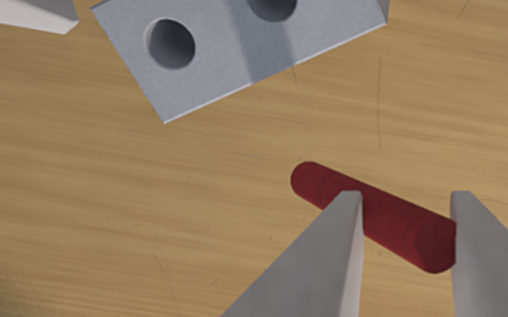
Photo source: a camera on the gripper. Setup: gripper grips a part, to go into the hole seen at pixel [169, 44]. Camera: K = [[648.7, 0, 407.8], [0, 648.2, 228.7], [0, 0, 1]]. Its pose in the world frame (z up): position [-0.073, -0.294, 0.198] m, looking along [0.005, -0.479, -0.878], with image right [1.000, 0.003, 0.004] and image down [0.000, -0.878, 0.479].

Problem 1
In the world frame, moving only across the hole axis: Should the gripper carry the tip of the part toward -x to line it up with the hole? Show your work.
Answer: Move to the right ≈ -29.6 mm, along [1.00, 0.00, 0.00]
Move toward the bottom of the picture ≈ -32.8 mm, along [0.00, -1.00, 0.00]
x: -29.6 × 1.0 + -32.8 × 0.0 = -29.6 mm
Final answer: Yes
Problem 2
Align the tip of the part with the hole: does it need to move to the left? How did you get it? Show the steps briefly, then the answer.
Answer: Tip at (308, 179), hole at (169, 44)
Gap along the axis ≈ 2.5 mm
Pushed straight in, it lands at (310, 175)
Its miss has a component of 123.3 px to the right
Scale that way ≈ 4.16 px/mm
Offset = 123.3 / 4.16 = 29.6 mm
Final answer: Yes
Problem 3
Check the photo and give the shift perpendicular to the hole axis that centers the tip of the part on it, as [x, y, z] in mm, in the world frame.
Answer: [-29.7, 32.7, 0.0]
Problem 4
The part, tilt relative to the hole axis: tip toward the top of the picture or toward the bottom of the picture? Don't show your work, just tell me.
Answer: Down
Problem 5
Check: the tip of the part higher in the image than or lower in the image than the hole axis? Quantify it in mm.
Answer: 32.8 mm lower
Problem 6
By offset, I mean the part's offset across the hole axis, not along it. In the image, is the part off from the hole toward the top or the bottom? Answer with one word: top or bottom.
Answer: bottom
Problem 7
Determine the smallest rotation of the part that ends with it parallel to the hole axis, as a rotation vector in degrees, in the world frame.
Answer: [13, -27, 0]
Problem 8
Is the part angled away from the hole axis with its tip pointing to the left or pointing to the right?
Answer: Left
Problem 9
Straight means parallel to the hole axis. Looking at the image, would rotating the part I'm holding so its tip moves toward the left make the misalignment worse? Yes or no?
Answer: Yes
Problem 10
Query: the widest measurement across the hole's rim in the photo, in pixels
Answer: 54
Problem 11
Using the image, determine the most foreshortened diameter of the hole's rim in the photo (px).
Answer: 45
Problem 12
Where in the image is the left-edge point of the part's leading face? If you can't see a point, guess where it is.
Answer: (290, 181)
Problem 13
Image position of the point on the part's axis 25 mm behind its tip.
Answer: (345, 198)
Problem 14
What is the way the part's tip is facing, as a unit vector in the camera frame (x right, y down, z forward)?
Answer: [-0.45, -0.23, 0.86]
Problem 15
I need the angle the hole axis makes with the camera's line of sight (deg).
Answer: 23
